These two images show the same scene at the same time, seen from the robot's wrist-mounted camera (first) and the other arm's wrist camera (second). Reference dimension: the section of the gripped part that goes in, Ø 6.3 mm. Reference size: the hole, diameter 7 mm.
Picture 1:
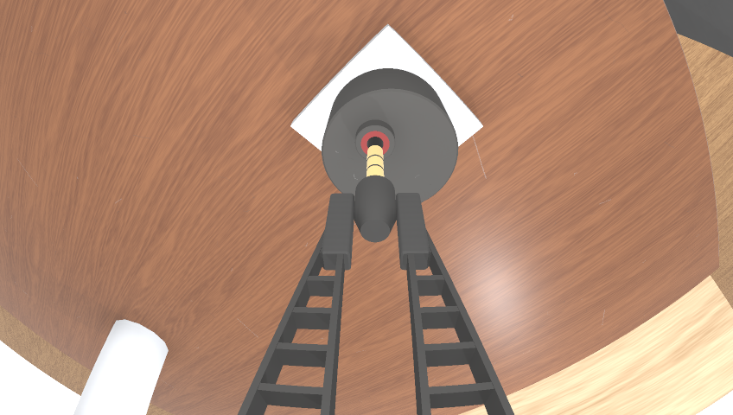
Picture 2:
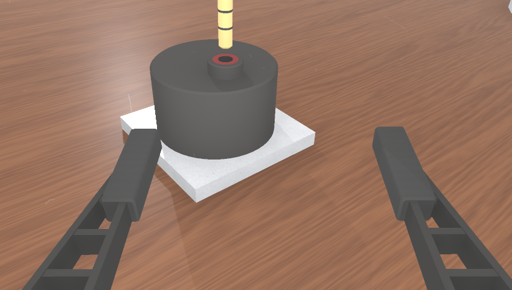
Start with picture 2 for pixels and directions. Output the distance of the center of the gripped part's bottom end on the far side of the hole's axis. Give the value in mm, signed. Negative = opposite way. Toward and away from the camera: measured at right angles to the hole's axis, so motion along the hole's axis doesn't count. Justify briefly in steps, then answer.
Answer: Picture 2: tip at (225, 47), hole at (225, 59)
Picture 1: tip at (375, 151), hole at (375, 144)
Let g be the gap along the axis, d the offset away from picture 2's camera, and s the offset to the right in picture 2
s ≈ 0.1 mm
In picture 2 it looks 5.4 mm out along the axis: 0.91 g + 0.41 d = 5.4
In picture 1 it looks 2.8 mm out along the axis: 0.44 g + 0.88 d + 0.14 s = 2.8
Solving: g = 5.8 mm, d = 0.3 mm
Final answer: 0.3
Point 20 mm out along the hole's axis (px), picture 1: (375, 168)
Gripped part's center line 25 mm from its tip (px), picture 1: (375, 184)
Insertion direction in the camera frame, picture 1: [0.02, -0.60, 0.80]
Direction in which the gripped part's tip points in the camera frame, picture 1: [0.02, -0.59, 0.81]
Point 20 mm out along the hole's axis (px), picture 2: (225, 16)
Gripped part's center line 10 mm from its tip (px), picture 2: (225, 25)
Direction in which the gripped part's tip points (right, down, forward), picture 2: [-0.03, 0.81, 0.58]
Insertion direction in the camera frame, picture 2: [-0.03, 0.81, 0.58]
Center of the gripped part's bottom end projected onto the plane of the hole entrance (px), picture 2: (225, 58)
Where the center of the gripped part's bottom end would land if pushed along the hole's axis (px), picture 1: (375, 144)
